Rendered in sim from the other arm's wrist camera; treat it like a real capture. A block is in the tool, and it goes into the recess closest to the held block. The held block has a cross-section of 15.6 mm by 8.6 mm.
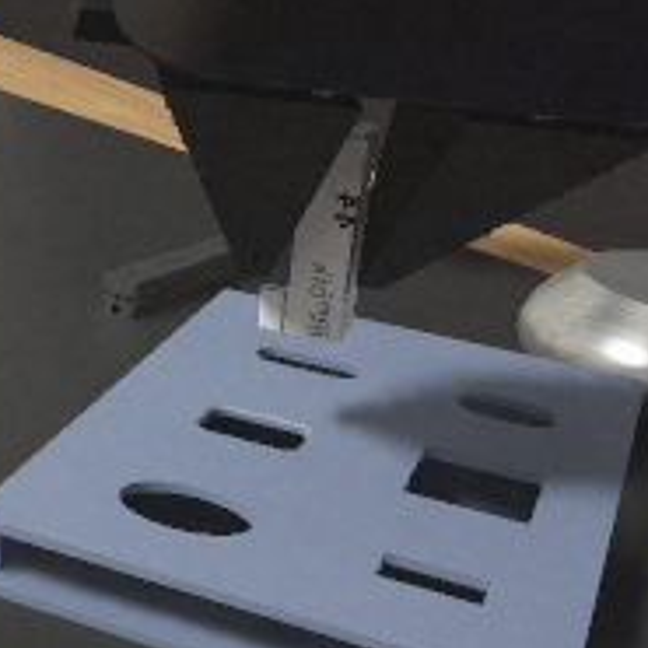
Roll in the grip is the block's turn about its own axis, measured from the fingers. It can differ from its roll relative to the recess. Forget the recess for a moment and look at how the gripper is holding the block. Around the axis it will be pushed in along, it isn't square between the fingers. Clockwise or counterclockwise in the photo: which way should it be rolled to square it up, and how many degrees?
counterclockwise, 31 degrees
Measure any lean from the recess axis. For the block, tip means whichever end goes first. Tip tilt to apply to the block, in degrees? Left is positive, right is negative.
+4°
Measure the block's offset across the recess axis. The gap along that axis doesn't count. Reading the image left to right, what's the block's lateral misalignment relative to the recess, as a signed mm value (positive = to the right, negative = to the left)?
+5.8 mm
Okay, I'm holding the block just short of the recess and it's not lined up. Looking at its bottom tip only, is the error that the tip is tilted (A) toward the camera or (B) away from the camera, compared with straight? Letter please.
B
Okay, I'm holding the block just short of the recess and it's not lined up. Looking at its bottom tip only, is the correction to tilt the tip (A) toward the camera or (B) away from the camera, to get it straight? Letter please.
A
